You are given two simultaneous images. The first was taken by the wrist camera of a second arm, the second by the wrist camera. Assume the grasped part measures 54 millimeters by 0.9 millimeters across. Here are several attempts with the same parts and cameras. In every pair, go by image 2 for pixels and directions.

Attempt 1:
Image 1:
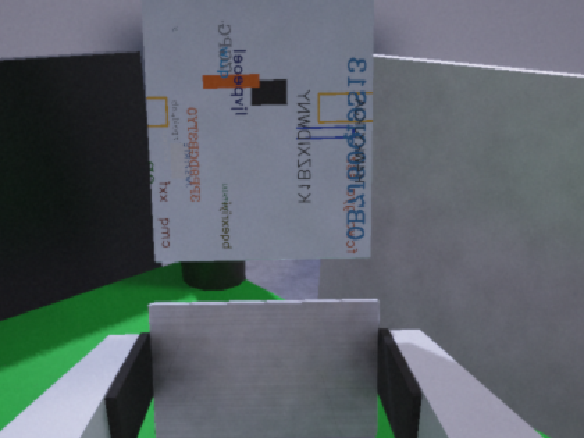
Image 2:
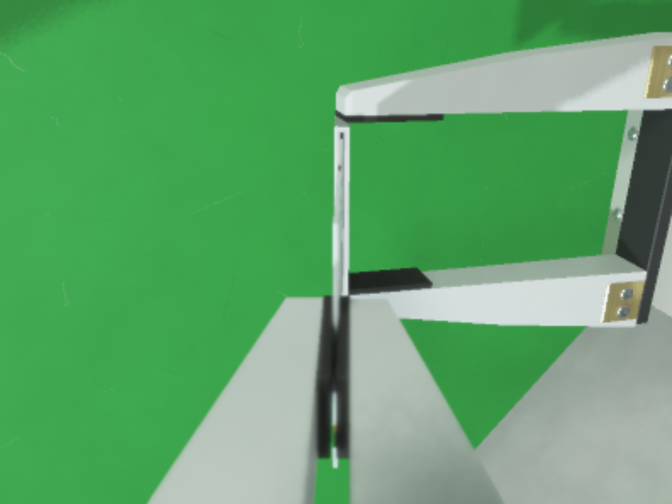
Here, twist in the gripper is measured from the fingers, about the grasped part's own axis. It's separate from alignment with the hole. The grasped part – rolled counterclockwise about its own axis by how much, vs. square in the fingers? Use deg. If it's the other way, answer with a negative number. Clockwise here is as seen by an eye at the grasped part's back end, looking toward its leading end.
0.0

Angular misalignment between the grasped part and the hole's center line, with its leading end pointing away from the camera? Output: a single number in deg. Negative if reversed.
0.0

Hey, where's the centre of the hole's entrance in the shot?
(341, 217)

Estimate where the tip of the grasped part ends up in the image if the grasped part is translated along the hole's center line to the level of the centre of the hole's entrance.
(341, 217)

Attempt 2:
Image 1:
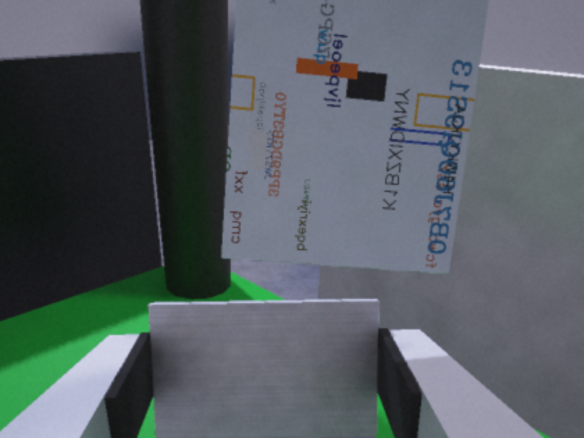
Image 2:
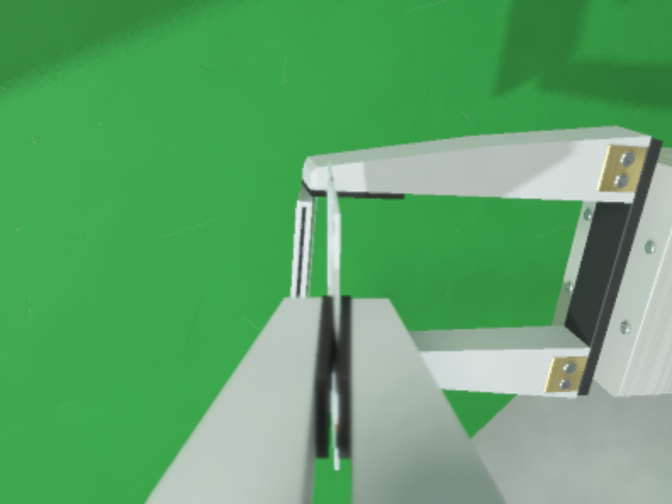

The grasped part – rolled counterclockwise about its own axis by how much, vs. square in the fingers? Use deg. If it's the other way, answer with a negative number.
0.1

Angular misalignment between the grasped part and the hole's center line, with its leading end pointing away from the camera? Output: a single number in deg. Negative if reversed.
5.6

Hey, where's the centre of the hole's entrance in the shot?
(298, 284)

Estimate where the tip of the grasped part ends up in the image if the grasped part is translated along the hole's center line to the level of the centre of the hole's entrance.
(329, 238)

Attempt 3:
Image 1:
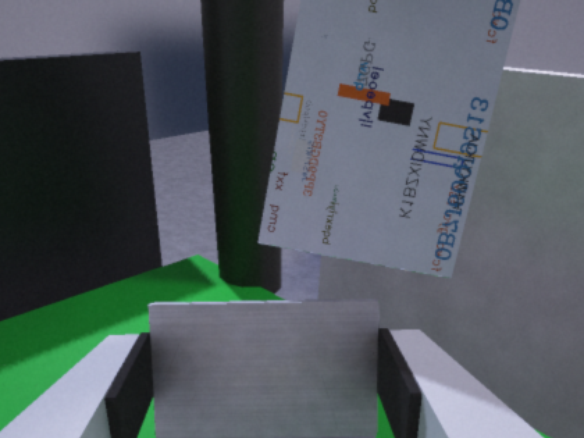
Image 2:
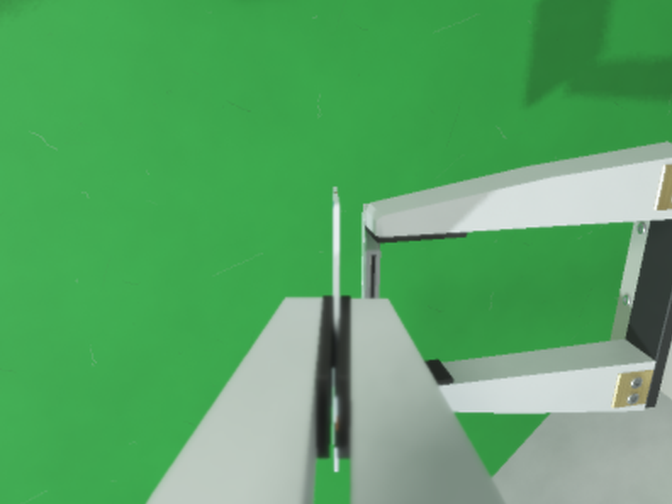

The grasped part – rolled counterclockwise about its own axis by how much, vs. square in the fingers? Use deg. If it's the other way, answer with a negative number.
0.1

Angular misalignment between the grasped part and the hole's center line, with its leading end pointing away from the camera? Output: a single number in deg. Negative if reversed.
11.4

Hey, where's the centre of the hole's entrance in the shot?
(371, 328)

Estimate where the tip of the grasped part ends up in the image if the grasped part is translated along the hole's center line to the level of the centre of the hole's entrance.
(335, 261)

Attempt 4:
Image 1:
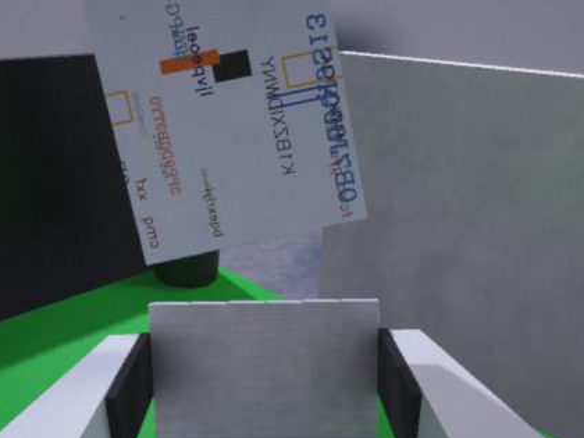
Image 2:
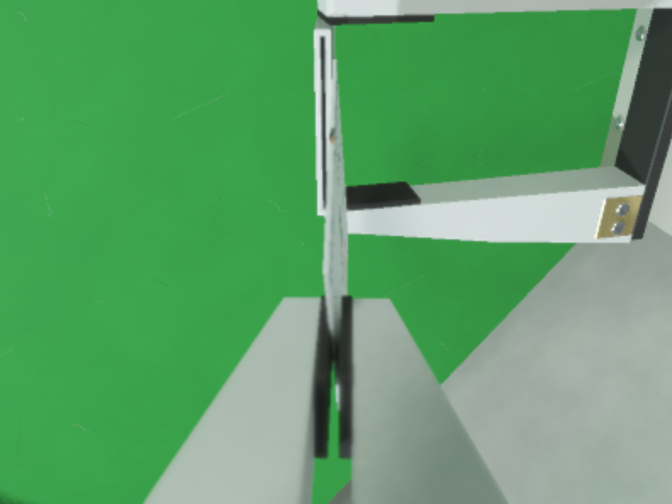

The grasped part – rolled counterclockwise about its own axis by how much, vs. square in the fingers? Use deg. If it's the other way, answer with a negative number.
3.6

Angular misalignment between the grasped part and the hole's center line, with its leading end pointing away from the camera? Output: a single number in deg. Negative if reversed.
-10.8

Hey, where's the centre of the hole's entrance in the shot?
(323, 130)

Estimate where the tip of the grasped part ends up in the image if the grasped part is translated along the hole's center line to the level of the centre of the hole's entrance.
(341, 133)

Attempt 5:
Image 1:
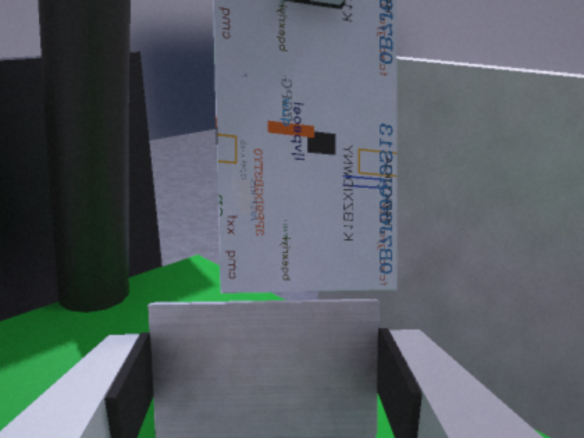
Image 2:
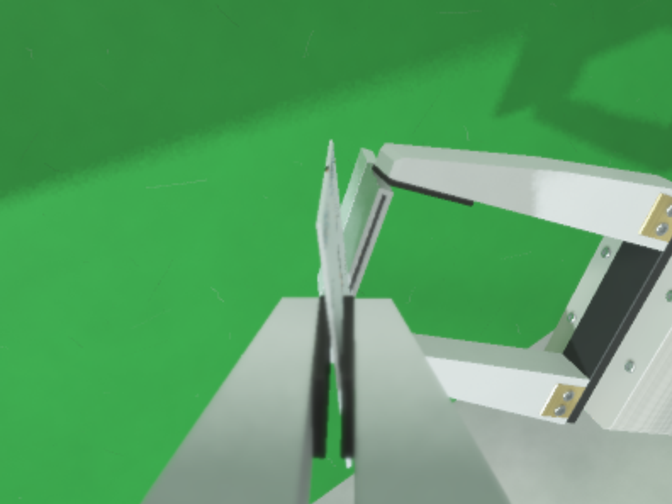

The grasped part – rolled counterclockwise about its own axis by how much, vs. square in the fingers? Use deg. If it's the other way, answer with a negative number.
6.4

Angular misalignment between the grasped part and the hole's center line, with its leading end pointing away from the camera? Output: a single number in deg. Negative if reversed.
2.4

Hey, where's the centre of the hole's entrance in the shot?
(356, 272)

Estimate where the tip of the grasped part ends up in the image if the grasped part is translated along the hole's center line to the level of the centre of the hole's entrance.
(340, 225)
